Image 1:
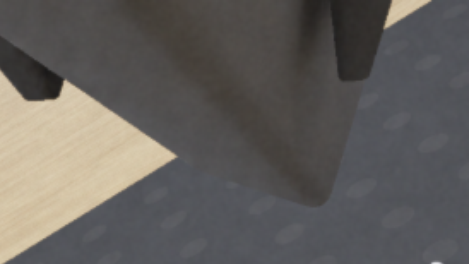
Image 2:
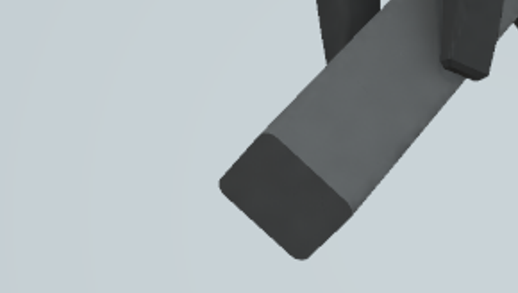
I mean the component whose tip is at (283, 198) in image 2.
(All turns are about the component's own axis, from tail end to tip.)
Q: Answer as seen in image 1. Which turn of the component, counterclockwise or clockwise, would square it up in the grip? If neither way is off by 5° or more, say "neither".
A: counterclockwise
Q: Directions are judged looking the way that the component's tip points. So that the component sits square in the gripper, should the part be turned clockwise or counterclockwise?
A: counterclockwise
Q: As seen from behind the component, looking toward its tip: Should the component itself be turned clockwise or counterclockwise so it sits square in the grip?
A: counterclockwise
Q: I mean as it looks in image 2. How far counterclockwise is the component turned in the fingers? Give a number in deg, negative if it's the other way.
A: 21
